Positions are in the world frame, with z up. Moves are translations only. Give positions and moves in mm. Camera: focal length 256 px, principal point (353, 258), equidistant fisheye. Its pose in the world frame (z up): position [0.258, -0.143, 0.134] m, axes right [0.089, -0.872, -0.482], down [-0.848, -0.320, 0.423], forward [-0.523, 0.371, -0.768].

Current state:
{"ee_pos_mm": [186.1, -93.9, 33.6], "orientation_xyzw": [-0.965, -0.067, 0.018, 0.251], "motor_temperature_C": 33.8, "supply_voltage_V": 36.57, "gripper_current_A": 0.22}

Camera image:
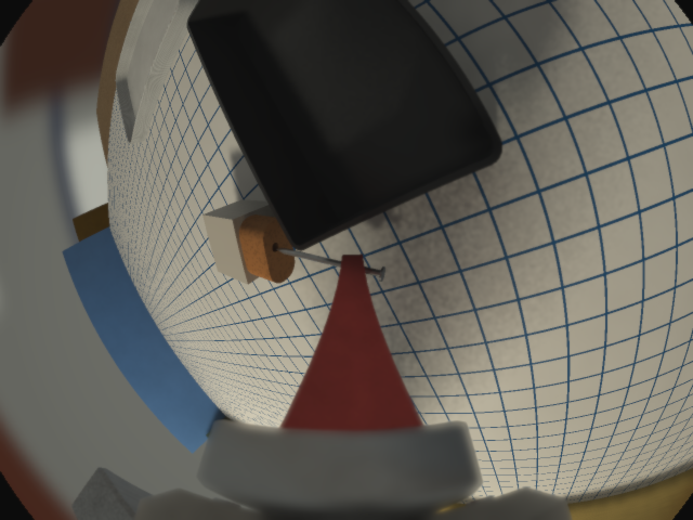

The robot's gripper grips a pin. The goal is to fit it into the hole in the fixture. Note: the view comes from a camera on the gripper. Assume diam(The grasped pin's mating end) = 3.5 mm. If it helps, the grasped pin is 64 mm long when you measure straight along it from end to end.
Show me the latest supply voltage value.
36.57 V

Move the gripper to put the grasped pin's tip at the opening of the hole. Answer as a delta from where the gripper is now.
[-0.5, 2.8, -1.6]

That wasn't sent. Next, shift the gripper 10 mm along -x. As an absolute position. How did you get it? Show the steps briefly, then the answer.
Now at [186.1, -93.9, 33.6]
Move by [-10.0, 0.0, 0.0]
x: 186.1 - 10.0 = 176.1
y: -93.9 + 0.0 = -93.9
z: 33.6 + 0.0 = 33.6
So: [176.1, -93.9, 33.6]
